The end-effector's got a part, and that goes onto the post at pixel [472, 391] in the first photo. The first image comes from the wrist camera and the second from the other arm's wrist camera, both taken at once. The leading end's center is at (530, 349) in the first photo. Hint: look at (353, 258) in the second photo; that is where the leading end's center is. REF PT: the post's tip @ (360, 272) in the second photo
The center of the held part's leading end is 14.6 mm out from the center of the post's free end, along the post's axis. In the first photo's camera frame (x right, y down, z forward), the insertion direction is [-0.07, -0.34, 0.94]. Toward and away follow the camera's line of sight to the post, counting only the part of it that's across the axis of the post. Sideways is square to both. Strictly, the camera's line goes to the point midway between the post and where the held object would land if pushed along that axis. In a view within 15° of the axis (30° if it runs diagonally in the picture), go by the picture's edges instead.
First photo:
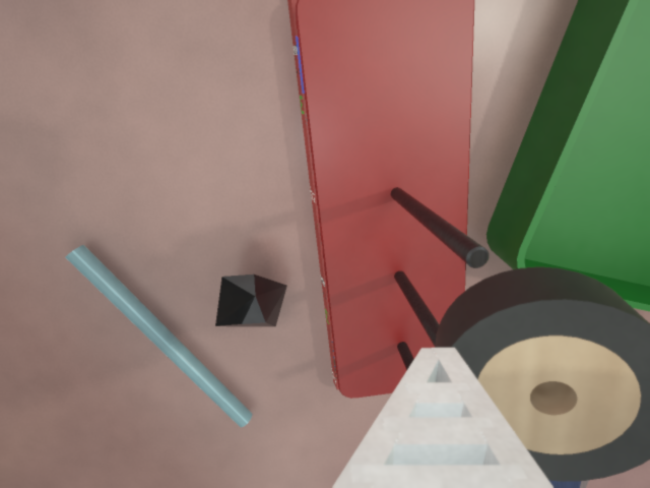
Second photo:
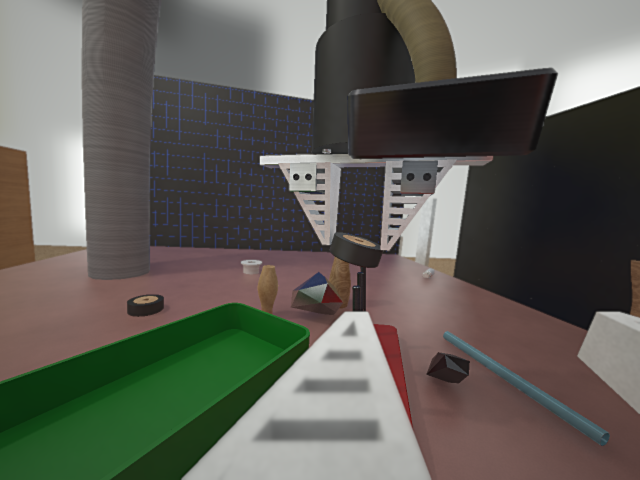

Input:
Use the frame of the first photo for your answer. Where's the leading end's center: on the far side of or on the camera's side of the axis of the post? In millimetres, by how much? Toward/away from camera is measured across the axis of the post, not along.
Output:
17.4 mm to the camera's side
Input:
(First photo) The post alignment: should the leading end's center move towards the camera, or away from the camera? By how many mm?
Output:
17.4 mm away
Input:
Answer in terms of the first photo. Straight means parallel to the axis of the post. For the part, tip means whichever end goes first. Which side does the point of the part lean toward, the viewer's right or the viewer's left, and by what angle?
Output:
The viewer's right, 14°
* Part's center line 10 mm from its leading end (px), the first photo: (548, 389)
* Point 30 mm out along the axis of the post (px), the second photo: (360, 231)
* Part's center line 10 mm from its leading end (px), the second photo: (358, 243)
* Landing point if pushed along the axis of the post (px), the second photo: (353, 280)
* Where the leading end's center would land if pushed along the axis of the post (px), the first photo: (488, 307)
